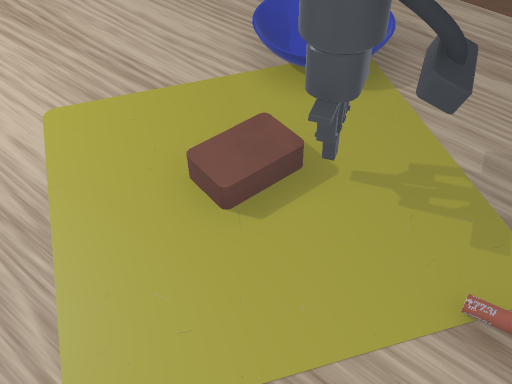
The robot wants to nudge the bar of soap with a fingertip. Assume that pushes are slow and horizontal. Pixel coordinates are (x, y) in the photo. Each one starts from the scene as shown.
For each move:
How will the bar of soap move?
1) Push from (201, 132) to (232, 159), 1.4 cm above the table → It slides, and turns counterclockwise by about 20° (seen from above).
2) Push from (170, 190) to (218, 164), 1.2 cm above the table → It slides, and turns clockwise by about 10° (seen from above).
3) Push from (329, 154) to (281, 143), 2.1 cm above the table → It slides, and turns counterclockwise by about 10° (seen from above).
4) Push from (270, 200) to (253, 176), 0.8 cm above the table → It slides along with almost no turn.
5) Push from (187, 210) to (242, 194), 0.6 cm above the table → It slides, and turns counterclockwise by about 20° (seen from above).
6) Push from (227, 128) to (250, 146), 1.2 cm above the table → It slides, and turns clockwise by about 15° (seen from above).
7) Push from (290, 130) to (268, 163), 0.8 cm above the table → It slides, and turns clockwise by about 15° (seen from above).
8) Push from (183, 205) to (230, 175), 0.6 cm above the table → It slides along with almost no turn.
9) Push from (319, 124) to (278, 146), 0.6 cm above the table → It slides along with almost no turn.
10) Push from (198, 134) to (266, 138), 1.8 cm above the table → It slides, and turns clockwise by about 30° (seen from above).
